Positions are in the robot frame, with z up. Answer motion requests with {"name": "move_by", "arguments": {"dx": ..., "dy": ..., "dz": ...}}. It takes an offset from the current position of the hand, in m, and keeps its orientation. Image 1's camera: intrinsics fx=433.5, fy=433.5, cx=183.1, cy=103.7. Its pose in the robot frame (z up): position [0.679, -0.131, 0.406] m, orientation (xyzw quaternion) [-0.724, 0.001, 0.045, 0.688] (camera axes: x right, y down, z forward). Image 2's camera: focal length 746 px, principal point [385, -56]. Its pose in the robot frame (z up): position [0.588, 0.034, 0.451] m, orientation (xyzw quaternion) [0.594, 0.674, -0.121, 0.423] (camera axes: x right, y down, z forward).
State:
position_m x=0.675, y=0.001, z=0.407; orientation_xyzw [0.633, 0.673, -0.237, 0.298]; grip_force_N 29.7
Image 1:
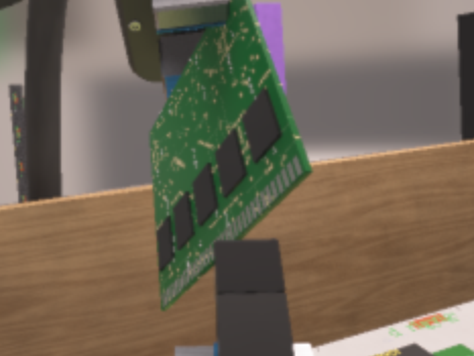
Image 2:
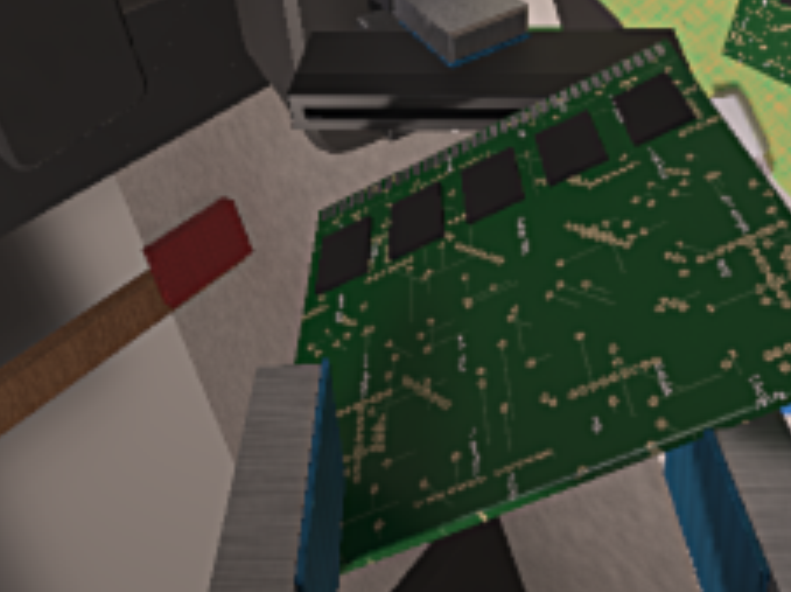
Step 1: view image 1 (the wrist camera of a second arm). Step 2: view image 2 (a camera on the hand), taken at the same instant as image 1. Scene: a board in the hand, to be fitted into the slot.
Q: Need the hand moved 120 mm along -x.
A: {"name": "move_by", "arguments": {"dx": -0.120, "dy": 0.000, "dz": 0.000}}
